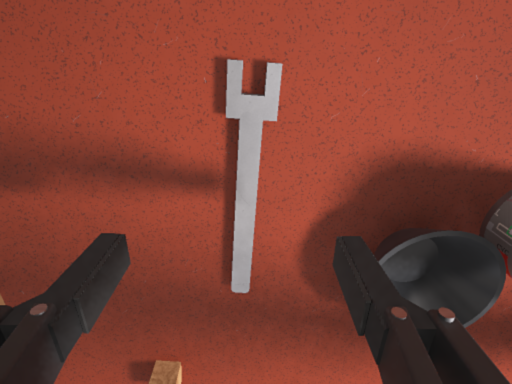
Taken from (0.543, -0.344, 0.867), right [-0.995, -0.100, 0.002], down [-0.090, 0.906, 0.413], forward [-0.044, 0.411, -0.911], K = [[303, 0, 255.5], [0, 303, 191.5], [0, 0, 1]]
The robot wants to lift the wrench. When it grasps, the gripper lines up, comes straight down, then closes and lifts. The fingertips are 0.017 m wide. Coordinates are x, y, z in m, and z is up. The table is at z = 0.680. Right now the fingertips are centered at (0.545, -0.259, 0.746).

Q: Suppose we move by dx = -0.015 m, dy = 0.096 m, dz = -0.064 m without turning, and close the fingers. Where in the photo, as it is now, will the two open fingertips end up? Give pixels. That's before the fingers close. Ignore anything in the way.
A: (186, 302) and (308, 303)

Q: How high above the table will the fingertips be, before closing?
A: 0.002 m

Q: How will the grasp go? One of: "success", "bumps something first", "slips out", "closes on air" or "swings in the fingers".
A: closes on air
